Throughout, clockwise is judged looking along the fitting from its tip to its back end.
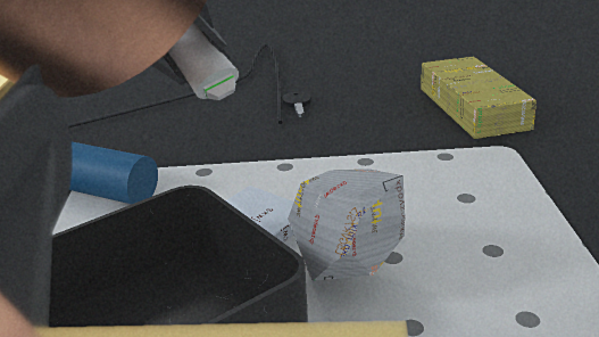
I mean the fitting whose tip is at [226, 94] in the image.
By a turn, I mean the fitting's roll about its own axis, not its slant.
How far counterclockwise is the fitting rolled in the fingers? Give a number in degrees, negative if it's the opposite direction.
-24
